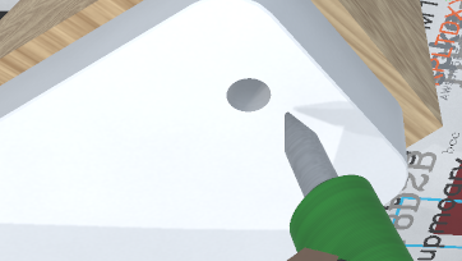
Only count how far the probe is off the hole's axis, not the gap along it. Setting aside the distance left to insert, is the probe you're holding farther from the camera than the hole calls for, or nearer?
Farther
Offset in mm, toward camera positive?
-2 mm
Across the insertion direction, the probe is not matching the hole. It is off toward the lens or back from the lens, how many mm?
Back from the lens, 2 mm.
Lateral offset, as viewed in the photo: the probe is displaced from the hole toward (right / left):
Right
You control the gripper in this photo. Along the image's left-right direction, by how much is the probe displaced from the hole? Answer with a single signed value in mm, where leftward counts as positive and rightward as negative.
-7 mm
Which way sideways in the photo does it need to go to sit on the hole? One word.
left
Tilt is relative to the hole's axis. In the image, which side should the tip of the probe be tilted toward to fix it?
Right
